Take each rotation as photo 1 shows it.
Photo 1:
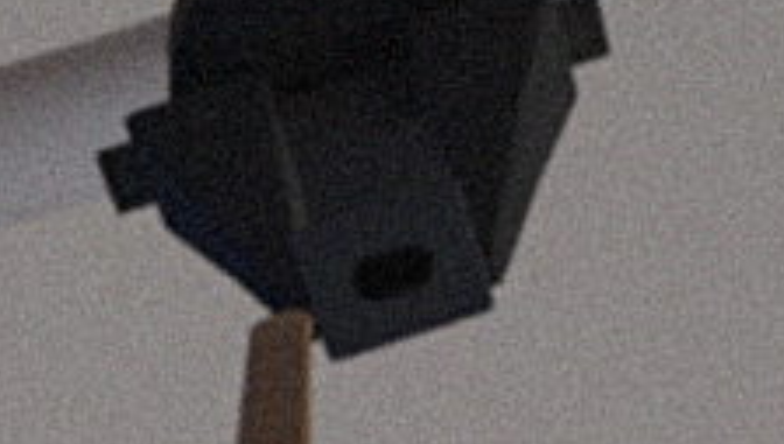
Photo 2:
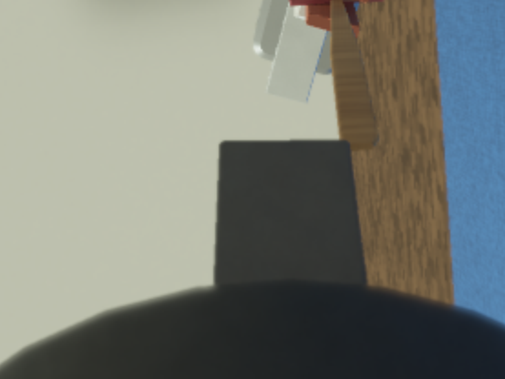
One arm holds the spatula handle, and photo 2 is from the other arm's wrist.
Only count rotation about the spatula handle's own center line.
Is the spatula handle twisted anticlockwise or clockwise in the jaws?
Clockwise
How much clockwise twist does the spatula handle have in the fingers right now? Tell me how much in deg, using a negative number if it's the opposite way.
+18
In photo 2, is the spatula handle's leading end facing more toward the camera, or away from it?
Toward
